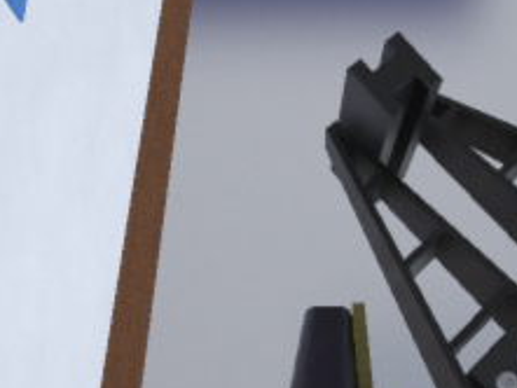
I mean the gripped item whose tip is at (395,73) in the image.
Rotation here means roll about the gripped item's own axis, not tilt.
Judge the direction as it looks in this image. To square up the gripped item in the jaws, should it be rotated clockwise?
No
